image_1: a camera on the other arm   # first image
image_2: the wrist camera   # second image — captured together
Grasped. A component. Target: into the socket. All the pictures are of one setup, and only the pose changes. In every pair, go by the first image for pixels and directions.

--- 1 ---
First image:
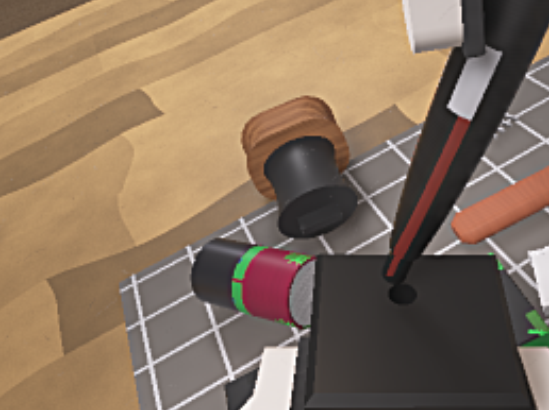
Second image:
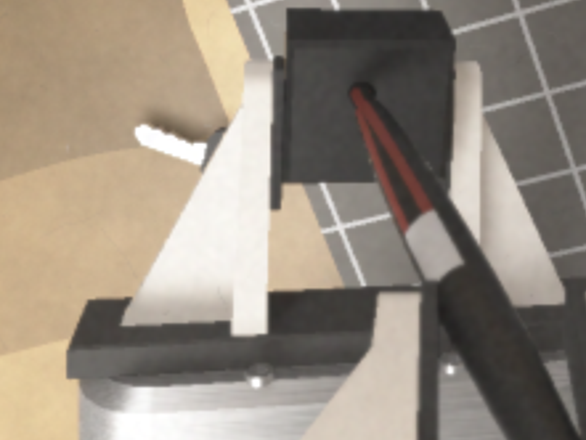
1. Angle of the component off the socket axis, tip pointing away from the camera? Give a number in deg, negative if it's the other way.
7.8
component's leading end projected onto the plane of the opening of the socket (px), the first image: (392, 285)
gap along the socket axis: 2 mm

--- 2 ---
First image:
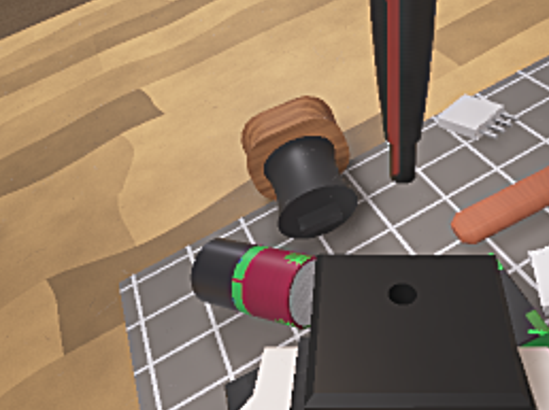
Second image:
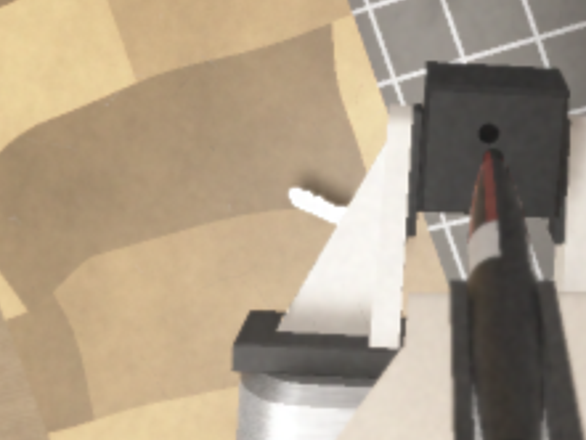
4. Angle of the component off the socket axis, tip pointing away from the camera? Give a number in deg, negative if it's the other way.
-1.3
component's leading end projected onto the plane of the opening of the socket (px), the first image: (397, 279)
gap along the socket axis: 19 mm

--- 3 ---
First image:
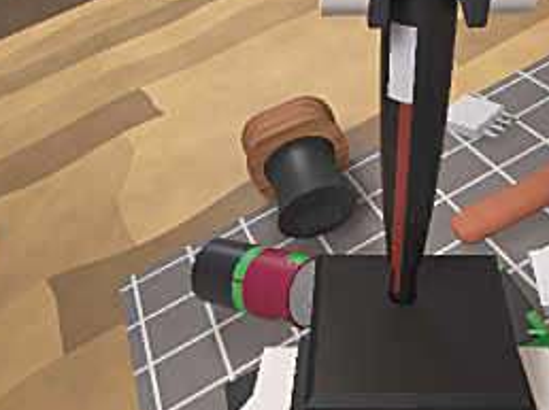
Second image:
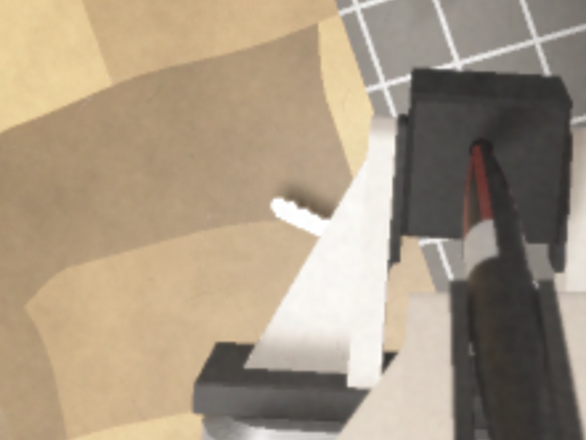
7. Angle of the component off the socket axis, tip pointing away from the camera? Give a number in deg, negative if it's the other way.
0.0
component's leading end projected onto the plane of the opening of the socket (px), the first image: (402, 294)
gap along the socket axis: 0 mm

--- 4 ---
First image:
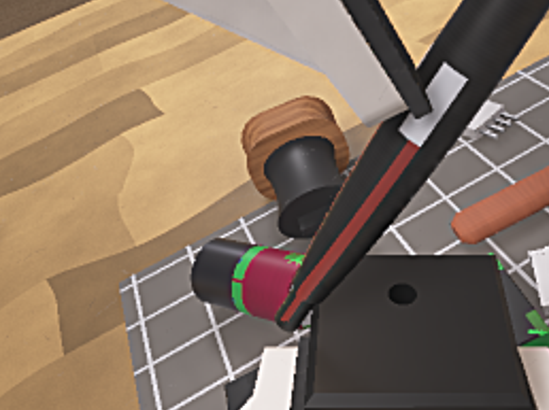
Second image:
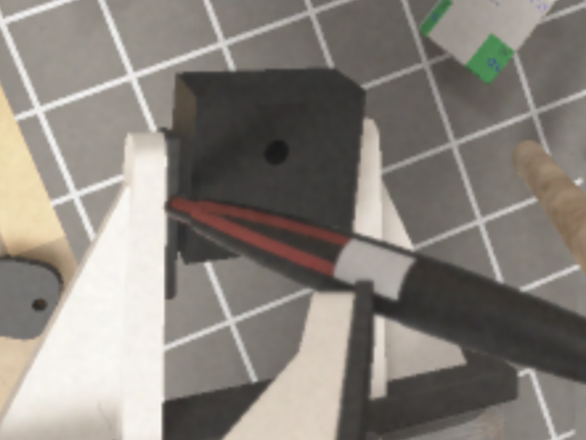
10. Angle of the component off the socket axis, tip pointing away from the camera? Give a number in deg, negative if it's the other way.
-3.1
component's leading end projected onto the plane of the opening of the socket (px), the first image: (286, 328)
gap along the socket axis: 1 mm
